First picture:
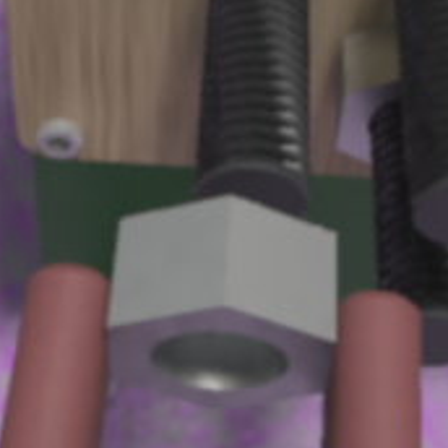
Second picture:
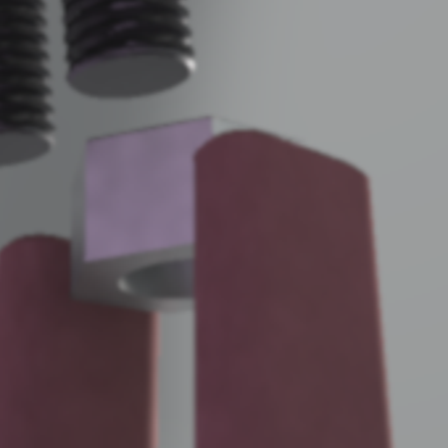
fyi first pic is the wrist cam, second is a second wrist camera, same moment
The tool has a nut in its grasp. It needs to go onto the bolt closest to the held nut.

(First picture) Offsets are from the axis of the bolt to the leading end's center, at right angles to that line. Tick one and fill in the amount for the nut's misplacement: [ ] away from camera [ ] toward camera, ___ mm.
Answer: Toward camera, 3.0 mm
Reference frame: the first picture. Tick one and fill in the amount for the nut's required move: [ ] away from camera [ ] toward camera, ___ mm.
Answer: Away from camera, 3.0 mm
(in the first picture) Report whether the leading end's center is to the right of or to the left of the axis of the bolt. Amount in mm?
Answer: Left, 1.8 mm
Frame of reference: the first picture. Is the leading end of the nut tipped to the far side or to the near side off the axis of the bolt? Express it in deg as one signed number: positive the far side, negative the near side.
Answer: -5.7
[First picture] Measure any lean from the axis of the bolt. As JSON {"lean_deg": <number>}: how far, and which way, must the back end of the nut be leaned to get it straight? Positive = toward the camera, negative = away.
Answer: {"lean_deg": 5.7}
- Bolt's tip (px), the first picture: [251, 202]
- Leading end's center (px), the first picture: [226, 253]
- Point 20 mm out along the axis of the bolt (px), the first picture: [242, 441]
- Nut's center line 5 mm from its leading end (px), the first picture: [222, 315]
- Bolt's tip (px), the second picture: [131, 78]
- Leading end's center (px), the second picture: [187, 162]
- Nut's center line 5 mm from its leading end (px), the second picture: [190, 229]
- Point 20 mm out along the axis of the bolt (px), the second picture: [159, 357]
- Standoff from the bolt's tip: 6.8 mm
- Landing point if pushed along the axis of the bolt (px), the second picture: [177, 74]
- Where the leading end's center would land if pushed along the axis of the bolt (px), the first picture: [230, 179]
